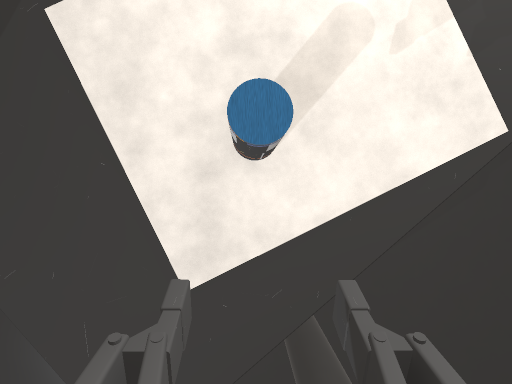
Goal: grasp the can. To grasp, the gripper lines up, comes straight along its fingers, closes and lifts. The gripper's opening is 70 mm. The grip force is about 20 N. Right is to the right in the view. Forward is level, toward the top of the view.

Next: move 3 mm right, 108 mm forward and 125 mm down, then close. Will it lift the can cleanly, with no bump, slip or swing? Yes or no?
Yes

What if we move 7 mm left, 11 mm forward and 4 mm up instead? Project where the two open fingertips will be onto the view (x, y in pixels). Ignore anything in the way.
(174, 279) and (322, 280)

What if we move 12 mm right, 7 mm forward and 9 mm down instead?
(217, 280) and (353, 281)

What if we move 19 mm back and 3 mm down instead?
(191, 336) and (332, 336)

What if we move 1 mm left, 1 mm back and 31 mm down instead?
(197, 284) and (318, 284)

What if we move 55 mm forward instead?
(191, 185) and (334, 187)

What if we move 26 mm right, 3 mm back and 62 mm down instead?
(244, 273) and (347, 273)

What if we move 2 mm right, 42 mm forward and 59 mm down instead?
(208, 206) and (313, 208)
